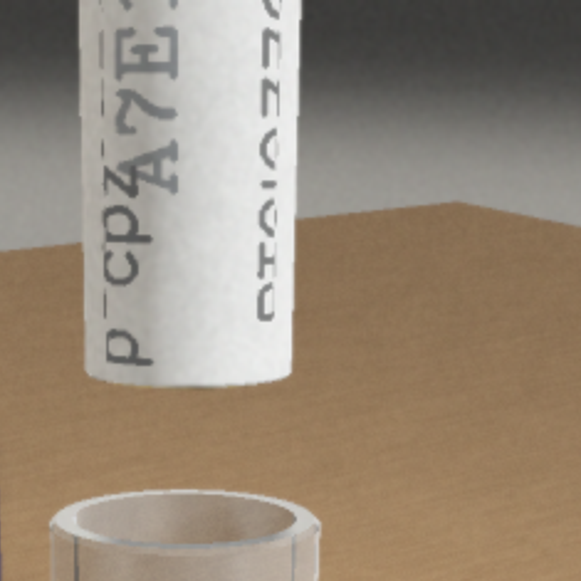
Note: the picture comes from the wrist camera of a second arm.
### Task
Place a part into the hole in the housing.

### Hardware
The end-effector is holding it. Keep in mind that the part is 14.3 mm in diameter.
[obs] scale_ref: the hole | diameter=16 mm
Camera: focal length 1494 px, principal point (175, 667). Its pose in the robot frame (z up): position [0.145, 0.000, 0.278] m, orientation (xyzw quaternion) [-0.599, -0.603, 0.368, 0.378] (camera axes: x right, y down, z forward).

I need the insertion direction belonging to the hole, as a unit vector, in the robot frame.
[0.13, 0.02, -0.99]
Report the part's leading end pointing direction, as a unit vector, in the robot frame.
[0.13, 0.01, -0.99]
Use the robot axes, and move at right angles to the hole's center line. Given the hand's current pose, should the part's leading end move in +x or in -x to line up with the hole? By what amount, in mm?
+x, 0.6 mm
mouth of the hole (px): (184, 516)
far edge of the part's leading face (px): (188, 362)
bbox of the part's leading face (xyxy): [86, 363, 290, 390]
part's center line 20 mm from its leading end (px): (189, 67)
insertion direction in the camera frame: [0.00, 0.95, 0.32]
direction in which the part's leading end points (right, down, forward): [0.00, 0.95, 0.32]
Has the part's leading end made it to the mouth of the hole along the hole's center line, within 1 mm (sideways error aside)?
no
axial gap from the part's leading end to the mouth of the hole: 9.9 mm
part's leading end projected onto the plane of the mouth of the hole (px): (187, 515)
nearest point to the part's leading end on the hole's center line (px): (185, 377)
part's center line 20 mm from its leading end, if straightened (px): (189, 67)
